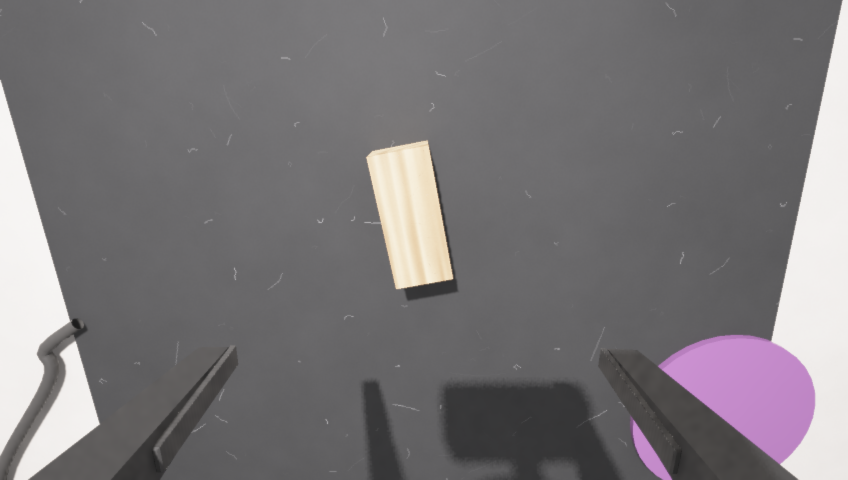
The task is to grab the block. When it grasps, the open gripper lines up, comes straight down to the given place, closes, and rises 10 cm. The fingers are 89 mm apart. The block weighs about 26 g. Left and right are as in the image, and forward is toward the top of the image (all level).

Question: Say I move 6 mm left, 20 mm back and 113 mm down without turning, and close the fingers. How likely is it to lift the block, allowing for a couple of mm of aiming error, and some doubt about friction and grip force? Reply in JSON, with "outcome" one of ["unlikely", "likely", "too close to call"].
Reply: {"outcome": "likely"}

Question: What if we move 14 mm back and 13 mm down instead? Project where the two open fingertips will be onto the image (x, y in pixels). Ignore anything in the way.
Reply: [261, 373] and [575, 375]

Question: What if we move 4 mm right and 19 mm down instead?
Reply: [276, 320] and [586, 322]
